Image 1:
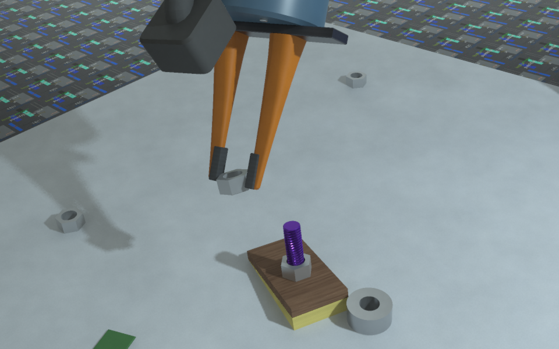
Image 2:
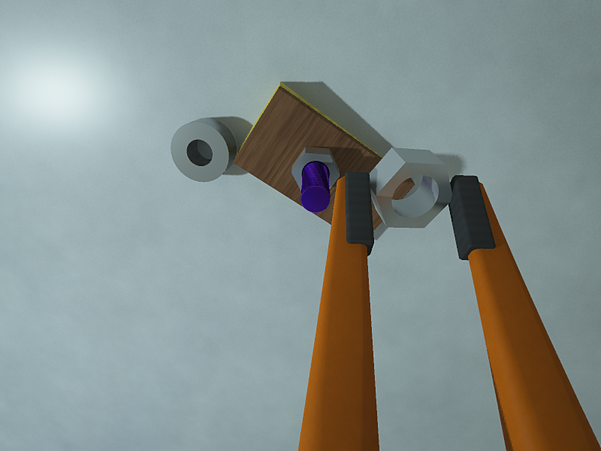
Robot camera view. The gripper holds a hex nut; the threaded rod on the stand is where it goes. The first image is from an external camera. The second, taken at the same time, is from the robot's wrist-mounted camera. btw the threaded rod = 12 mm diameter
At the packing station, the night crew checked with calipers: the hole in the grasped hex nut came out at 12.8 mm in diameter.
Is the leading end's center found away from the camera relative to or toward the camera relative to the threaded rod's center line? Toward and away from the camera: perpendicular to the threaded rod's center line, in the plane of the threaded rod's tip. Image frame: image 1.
Toward
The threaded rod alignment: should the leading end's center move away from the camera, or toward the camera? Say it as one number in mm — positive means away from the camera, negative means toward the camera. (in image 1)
3
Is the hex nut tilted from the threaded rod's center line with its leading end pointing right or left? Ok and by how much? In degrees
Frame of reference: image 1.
Right, 5 degrees
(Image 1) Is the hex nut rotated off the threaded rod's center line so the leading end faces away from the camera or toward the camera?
Toward
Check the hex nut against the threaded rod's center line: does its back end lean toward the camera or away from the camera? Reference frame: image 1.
Away
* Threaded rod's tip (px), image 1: [291, 225]
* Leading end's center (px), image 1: [236, 189]
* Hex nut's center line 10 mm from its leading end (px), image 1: [232, 174]
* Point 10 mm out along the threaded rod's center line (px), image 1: [289, 212]
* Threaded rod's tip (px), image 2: [315, 199]
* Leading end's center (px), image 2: [401, 180]
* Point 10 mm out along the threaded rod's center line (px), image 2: [315, 210]
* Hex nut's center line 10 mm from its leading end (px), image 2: [415, 196]
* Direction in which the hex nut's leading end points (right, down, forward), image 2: [-0.15, -0.54, 0.83]
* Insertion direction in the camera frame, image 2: [0.04, -0.47, 0.88]
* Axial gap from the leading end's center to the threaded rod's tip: 34 mm
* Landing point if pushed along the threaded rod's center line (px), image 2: [383, 146]
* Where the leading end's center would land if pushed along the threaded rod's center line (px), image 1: [243, 234]
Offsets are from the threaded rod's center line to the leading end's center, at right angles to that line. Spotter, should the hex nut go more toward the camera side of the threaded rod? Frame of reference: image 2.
No
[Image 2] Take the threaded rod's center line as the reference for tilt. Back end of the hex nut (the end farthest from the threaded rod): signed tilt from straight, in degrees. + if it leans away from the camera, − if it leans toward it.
8°
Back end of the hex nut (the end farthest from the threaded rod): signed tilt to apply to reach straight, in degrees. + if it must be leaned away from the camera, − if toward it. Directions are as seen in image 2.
-8°
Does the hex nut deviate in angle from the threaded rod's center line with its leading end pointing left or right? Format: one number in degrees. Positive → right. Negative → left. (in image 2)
-9
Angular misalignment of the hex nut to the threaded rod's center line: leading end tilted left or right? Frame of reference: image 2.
Left
